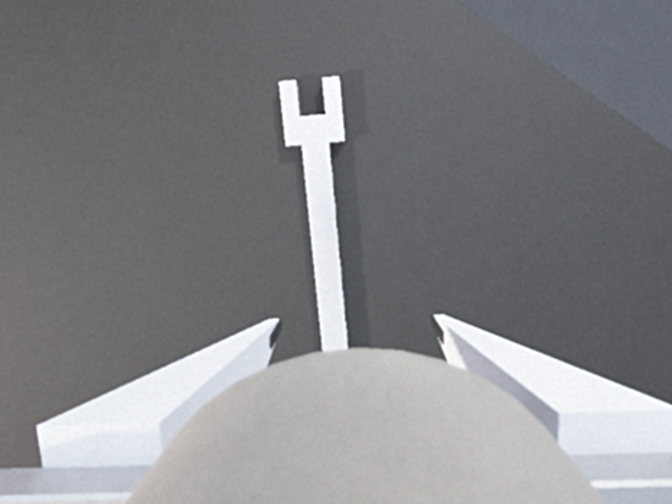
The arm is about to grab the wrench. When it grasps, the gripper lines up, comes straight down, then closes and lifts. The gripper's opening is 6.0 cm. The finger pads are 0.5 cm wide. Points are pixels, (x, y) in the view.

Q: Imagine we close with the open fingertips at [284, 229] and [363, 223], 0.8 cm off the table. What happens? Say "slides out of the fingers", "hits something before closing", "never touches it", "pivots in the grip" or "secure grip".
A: secure grip
